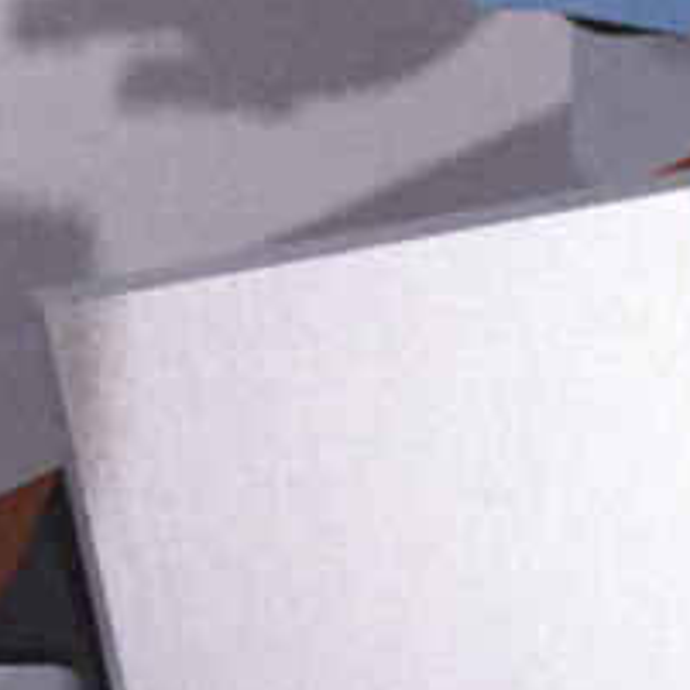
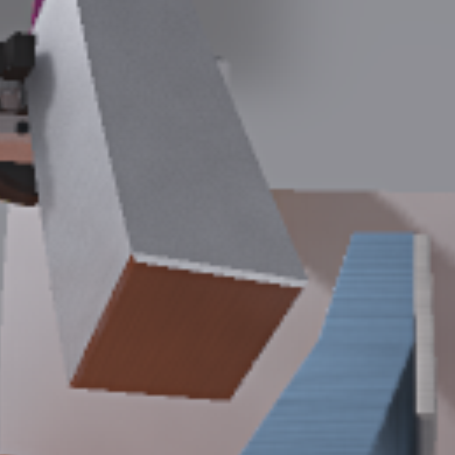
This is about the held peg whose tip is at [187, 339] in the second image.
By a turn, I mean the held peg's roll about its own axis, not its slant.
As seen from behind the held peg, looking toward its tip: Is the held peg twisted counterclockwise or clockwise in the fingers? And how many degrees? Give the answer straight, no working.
10° counterclockwise
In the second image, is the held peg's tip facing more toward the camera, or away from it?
Toward
